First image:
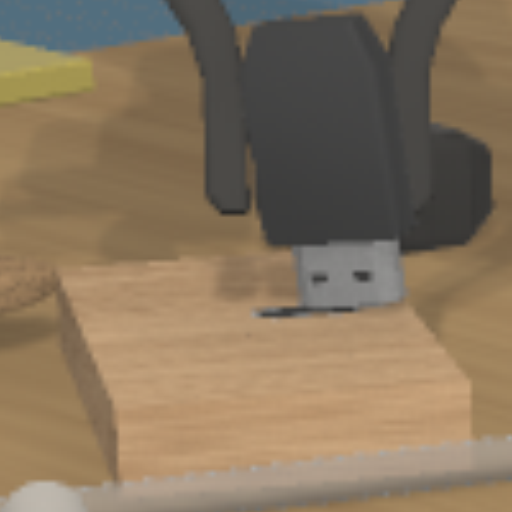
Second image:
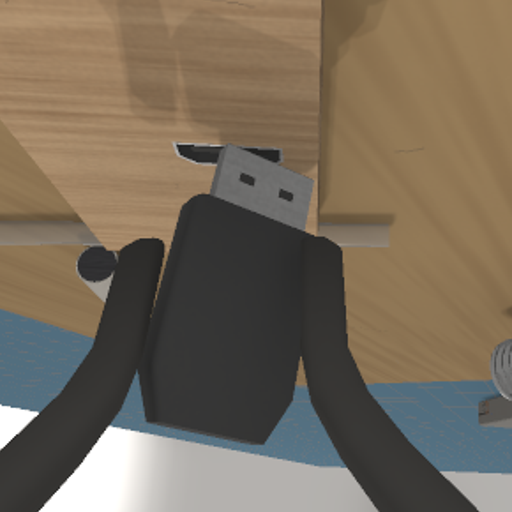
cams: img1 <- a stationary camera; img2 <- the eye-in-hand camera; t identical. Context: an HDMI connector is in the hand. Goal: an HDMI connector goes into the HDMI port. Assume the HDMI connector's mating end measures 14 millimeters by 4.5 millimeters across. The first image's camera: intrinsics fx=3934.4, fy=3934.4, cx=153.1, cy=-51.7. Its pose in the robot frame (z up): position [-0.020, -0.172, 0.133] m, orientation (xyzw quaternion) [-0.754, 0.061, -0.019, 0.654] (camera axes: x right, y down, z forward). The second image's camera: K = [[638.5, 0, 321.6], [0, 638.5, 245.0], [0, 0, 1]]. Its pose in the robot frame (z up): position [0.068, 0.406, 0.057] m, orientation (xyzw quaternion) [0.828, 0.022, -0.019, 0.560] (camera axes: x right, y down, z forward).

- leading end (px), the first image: (351, 303)
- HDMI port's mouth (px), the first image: (311, 310)
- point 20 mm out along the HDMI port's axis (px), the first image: (303, 160)
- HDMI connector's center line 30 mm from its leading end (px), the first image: (316, 80)
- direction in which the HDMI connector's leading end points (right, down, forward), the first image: [0.16, 0.98, 0.15]
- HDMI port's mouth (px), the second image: (229, 155)
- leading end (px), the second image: (265, 166)
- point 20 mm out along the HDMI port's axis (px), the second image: (213, 287)
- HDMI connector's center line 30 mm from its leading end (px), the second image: (220, 370)
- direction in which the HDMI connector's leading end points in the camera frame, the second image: [0.16, -0.91, 0.37]
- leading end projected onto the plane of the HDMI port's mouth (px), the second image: (266, 161)
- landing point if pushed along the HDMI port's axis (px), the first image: (351, 309)
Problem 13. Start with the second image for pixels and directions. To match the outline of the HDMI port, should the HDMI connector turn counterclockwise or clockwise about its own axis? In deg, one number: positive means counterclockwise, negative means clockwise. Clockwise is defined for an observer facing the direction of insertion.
31
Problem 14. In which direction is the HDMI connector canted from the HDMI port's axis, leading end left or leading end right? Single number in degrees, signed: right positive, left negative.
6
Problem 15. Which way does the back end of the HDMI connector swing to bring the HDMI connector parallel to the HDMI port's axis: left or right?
right
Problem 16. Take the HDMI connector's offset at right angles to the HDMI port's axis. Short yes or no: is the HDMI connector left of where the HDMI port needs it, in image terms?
No
